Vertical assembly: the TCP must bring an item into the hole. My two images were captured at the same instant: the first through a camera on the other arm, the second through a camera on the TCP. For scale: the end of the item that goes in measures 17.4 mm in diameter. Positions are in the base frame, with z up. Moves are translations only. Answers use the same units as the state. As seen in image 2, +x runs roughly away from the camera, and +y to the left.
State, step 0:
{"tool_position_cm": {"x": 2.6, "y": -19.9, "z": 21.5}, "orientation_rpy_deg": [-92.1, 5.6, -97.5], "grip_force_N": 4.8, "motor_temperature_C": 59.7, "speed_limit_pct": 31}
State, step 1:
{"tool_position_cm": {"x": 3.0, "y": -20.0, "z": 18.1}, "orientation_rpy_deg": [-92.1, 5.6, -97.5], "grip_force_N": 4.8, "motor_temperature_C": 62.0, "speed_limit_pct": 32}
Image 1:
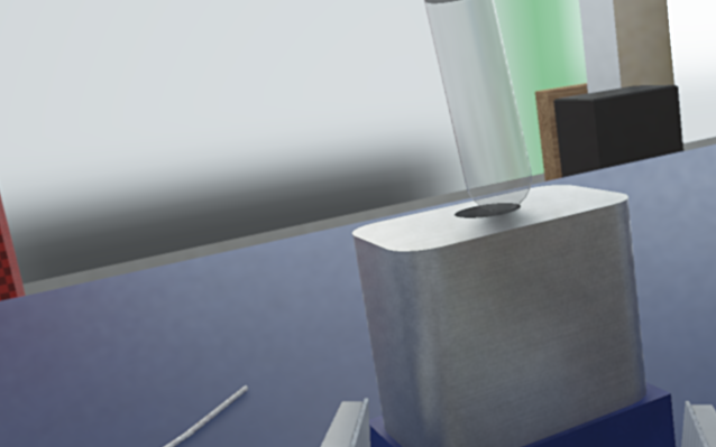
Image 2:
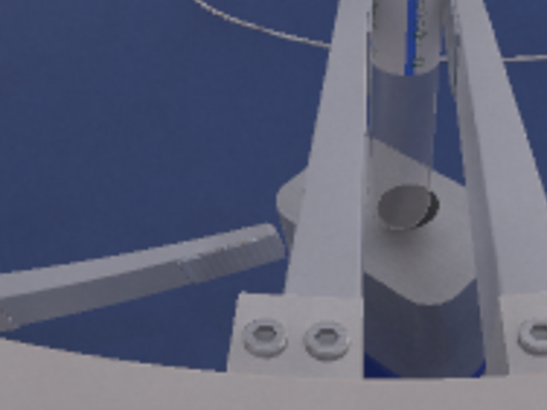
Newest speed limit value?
32%
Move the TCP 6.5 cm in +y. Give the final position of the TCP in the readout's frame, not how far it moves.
{"x": 3.0, "y": -13.5, "z": 18.1}
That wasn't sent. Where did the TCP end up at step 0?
{"x": 2.6, "y": -19.9, "z": 21.5}
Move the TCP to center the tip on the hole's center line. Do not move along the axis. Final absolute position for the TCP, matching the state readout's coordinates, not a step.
{"x": 3.6, "y": -20.4, "z": 18.1}
